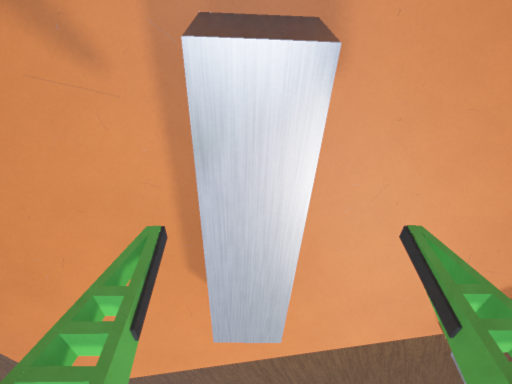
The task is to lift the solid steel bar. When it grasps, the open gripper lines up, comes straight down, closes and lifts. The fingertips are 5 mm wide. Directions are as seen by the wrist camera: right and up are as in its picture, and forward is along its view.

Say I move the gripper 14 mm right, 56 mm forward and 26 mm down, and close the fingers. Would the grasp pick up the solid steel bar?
No
